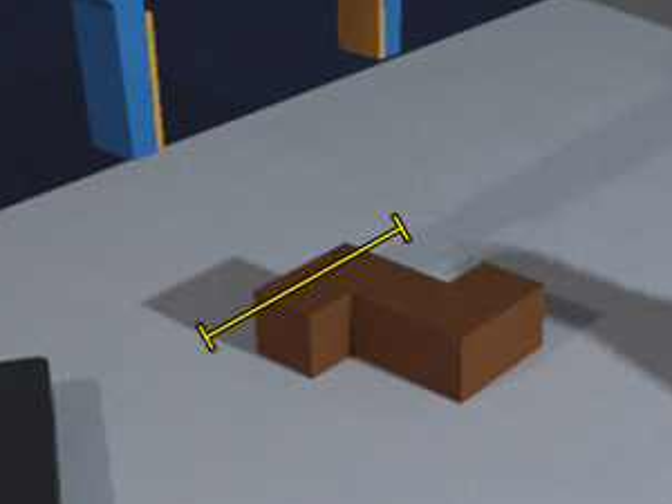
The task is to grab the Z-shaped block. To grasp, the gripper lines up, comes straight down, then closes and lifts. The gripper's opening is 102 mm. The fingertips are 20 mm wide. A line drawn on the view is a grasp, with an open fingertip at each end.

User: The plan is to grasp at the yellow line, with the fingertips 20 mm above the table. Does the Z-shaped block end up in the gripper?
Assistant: Yes.
